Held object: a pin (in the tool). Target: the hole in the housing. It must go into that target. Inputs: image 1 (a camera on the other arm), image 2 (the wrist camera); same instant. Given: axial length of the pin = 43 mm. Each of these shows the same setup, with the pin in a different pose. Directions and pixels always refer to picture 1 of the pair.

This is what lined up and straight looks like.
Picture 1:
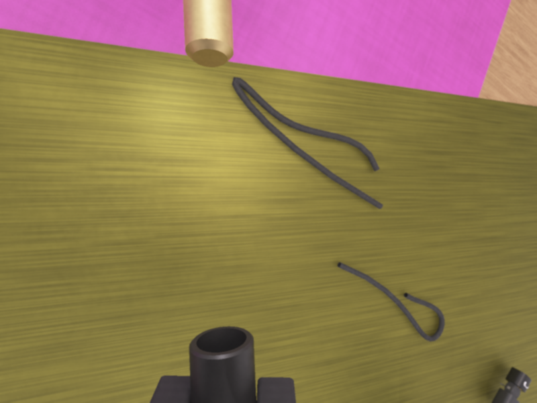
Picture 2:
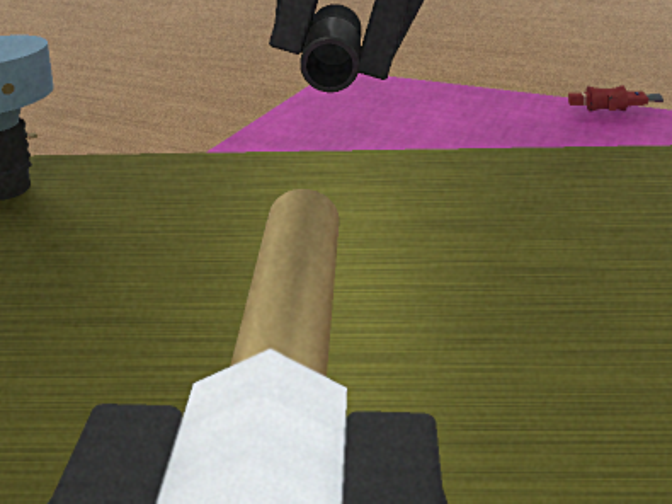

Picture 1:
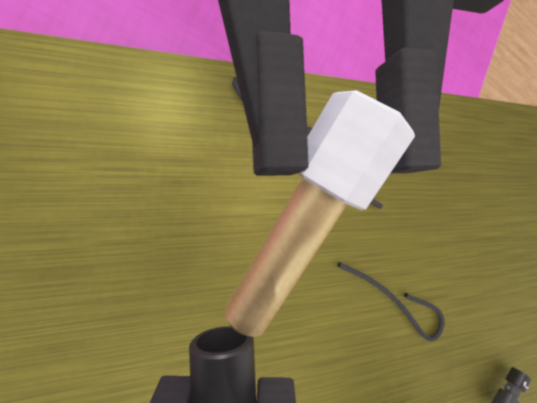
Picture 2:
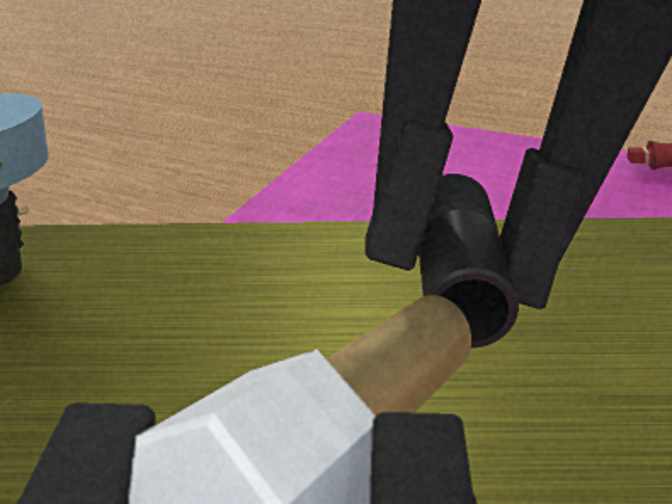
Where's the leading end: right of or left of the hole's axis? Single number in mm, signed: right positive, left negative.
3.8
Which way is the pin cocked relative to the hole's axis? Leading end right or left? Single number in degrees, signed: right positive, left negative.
-29
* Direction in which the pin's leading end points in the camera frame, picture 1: [-0.49, 0.84, 0.21]

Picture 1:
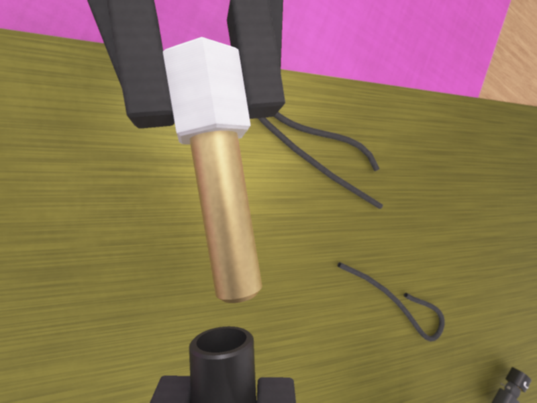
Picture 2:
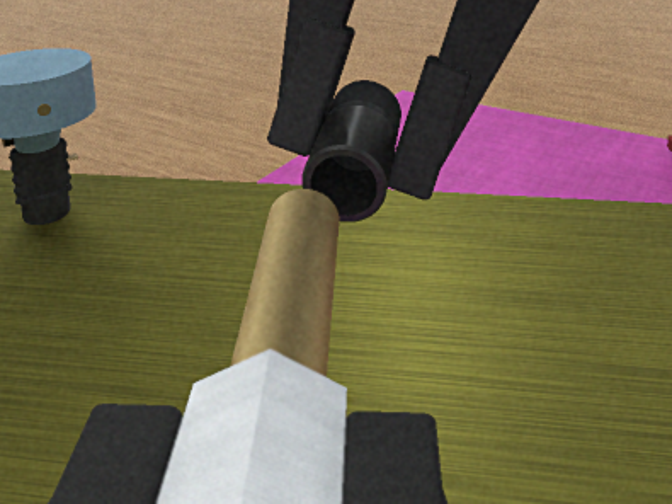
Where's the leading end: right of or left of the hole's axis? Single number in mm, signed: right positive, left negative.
3.6
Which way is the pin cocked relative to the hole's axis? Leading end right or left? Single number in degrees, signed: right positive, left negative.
7
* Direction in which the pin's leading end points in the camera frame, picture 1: [0.16, 0.99, 0.03]

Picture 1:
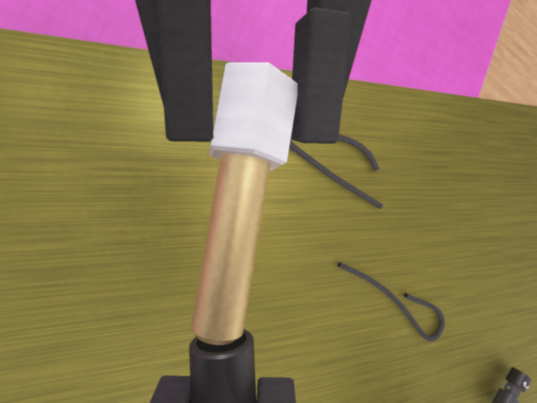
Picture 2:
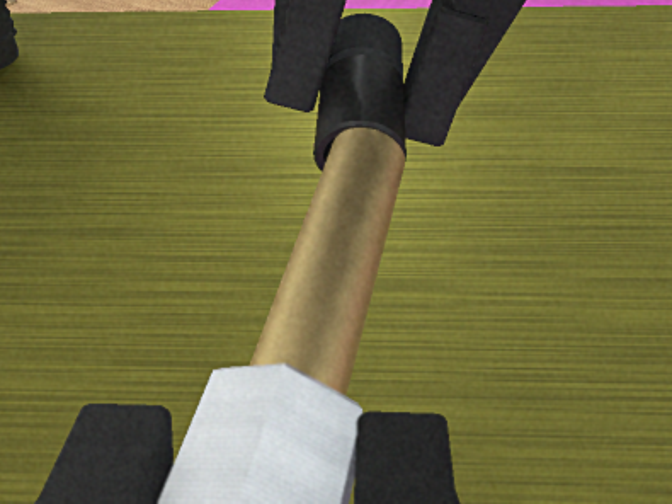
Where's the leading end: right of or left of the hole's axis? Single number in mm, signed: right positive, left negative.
-1.0
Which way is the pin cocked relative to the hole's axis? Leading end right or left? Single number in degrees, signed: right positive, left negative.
-12
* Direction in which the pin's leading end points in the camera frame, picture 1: [-0.16, 0.98, -0.07]

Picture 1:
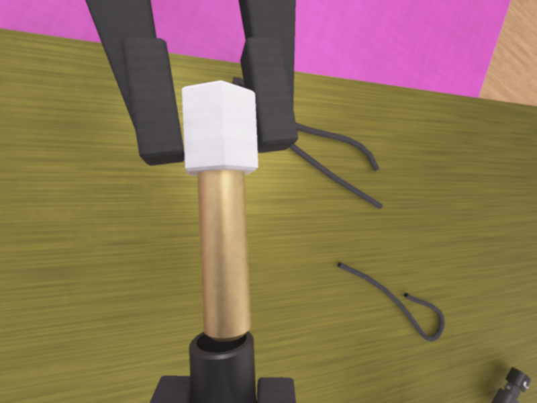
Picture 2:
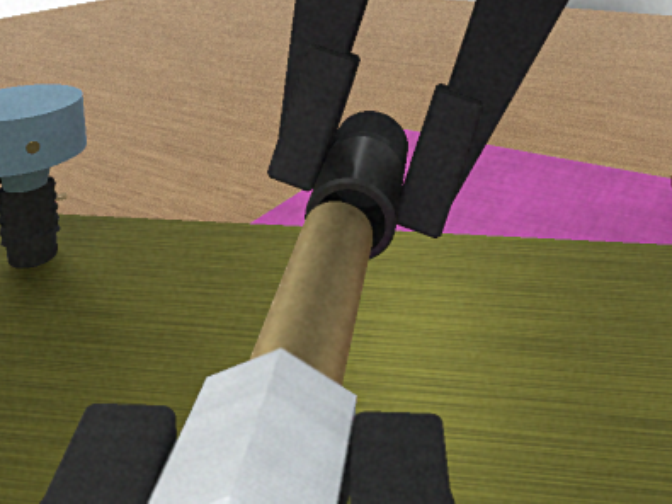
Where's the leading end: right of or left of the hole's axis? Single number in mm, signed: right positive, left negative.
1.1
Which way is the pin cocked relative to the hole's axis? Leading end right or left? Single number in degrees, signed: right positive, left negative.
0
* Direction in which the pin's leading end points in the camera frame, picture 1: [0.04, 1.00, 0.00]
